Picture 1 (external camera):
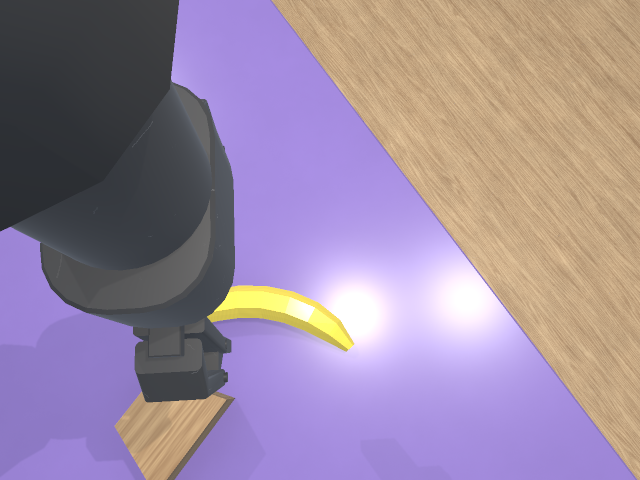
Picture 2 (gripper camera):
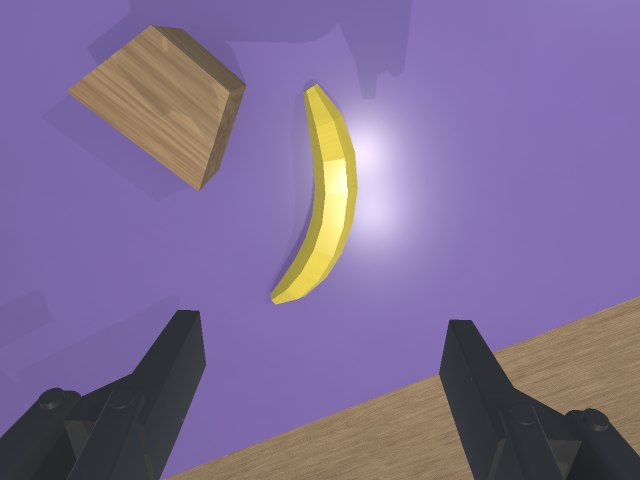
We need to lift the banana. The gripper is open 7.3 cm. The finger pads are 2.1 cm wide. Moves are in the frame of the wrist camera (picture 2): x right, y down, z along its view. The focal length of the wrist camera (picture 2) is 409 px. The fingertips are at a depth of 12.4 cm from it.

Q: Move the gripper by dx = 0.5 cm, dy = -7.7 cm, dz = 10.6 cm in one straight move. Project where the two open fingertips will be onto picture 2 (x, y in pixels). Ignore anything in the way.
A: [265, 156] and [395, 160]

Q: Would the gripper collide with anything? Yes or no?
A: No

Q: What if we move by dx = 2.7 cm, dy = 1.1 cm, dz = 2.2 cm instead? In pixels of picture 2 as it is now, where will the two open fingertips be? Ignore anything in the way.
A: [294, 355] and [499, 362]

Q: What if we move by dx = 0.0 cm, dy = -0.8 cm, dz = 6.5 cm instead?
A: [243, 287] and [401, 292]
